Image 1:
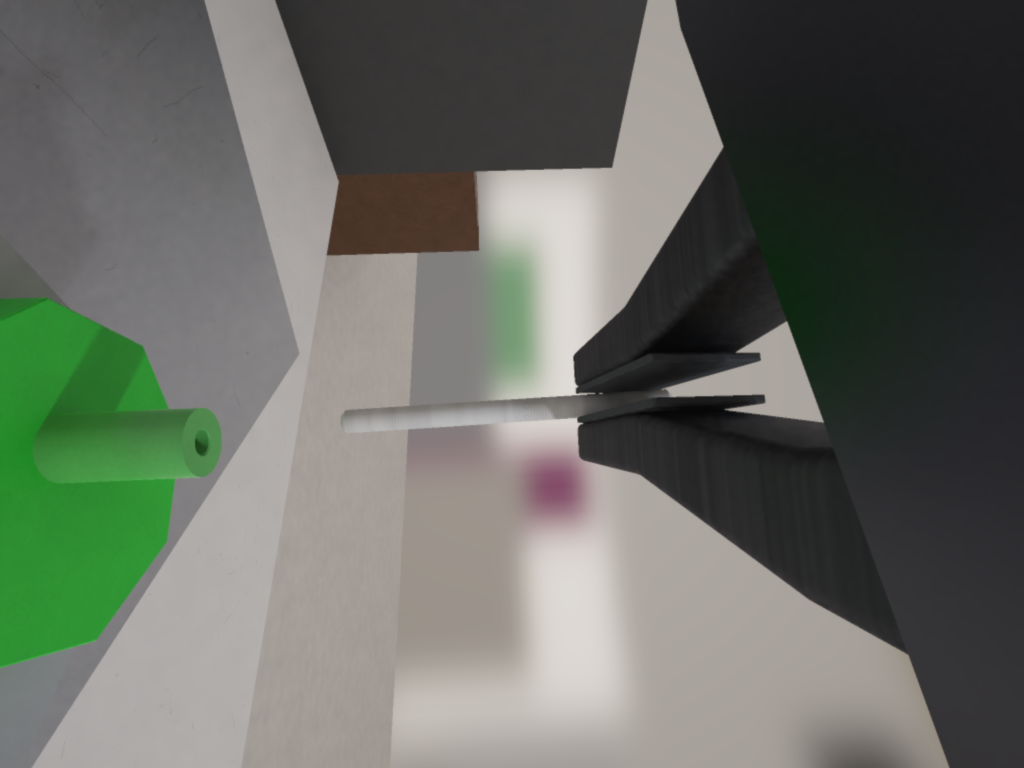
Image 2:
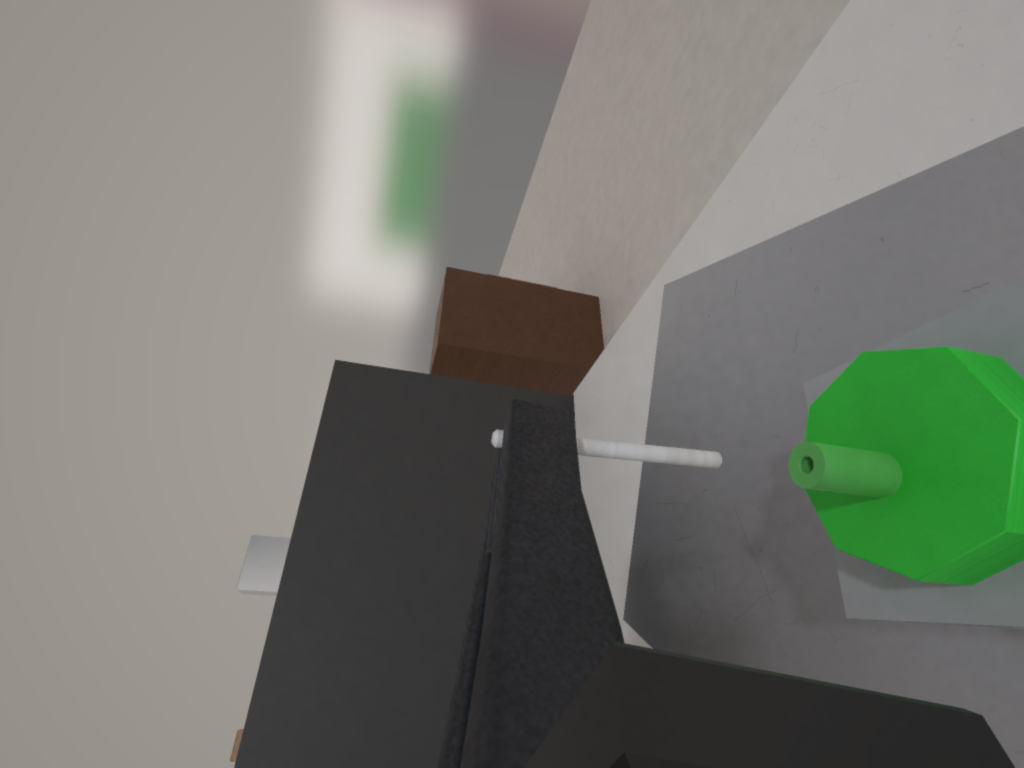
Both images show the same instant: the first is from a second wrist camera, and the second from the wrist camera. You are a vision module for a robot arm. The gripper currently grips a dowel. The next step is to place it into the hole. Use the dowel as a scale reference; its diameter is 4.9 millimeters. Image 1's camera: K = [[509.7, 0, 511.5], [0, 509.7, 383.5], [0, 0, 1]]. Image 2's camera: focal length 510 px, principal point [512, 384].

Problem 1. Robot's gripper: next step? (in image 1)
Shift the dowel 3 mm toward the bottom of the picture. Then slide it straight in.
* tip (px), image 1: [342, 421]
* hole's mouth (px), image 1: [203, 442]
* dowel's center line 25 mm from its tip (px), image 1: [461, 414]
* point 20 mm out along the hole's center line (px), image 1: [300, 438]
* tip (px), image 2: [718, 460]
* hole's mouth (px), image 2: [806, 464]
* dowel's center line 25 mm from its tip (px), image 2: [642, 452]
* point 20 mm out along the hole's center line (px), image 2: [749, 457]
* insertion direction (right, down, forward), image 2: [0.97, 0.15, 0.21]
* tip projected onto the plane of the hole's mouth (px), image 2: [800, 471]
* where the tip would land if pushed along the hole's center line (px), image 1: [204, 427]
